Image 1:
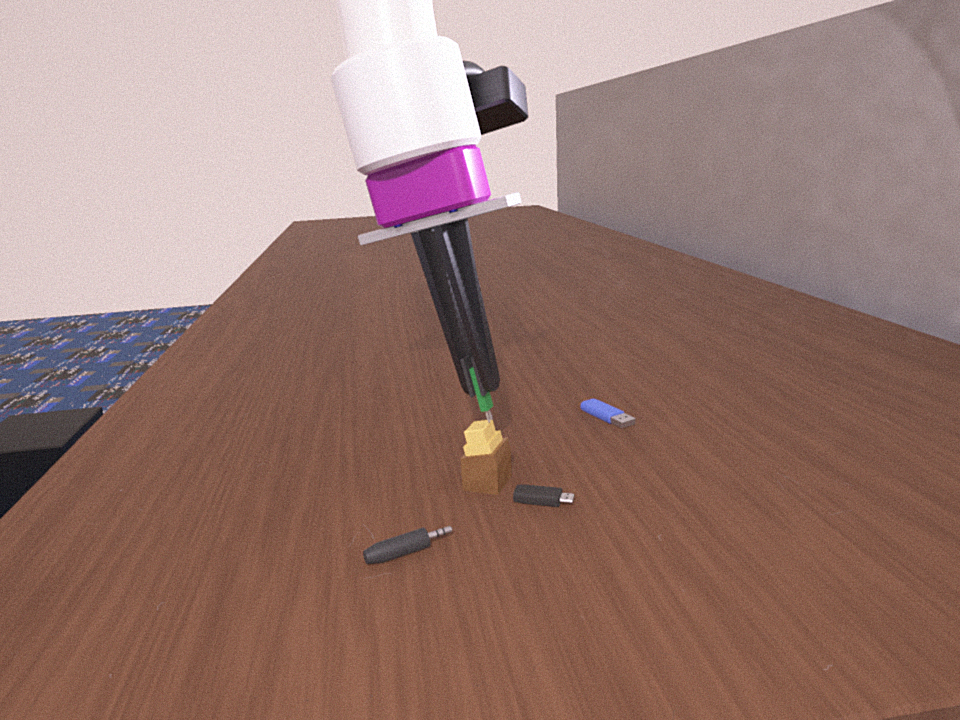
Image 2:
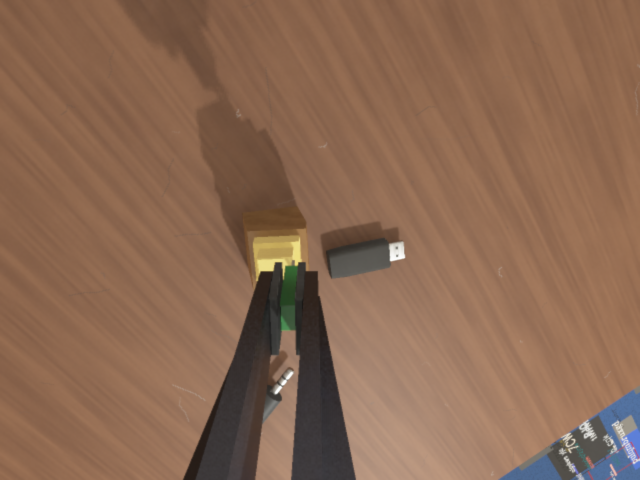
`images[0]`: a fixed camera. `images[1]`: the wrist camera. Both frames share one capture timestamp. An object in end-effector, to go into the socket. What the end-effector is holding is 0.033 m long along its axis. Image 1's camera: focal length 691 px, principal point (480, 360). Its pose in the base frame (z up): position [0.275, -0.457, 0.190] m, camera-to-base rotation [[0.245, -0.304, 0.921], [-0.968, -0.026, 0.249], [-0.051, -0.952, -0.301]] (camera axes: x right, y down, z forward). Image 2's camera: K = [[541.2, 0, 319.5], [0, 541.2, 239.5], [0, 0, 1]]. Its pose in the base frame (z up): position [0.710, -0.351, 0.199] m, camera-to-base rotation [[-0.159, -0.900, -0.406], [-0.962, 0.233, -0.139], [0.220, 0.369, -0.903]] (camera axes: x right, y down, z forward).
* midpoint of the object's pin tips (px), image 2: (293, 266)
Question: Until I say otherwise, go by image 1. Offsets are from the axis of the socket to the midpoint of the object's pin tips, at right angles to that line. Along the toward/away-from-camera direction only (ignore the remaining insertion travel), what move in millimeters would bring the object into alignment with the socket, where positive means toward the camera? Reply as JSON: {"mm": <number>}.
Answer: {"mm": 1.3}
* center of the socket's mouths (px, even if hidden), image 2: (276, 278)
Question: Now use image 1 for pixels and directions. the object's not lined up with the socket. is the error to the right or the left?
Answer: to the right
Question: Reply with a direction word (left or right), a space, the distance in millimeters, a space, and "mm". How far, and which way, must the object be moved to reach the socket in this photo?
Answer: left 7.4 mm
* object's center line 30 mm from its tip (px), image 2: (288, 312)
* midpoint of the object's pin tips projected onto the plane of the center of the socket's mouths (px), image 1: (490, 421)
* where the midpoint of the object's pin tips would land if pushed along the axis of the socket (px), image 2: (293, 266)
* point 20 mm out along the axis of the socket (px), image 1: (469, 392)
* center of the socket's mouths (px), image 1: (478, 425)
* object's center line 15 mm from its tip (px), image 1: (483, 396)
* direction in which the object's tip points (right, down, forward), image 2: [0.00, -0.39, 0.92]
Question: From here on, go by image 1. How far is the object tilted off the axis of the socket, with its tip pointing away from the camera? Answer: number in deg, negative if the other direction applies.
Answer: 0
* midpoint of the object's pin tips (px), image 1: (490, 420)
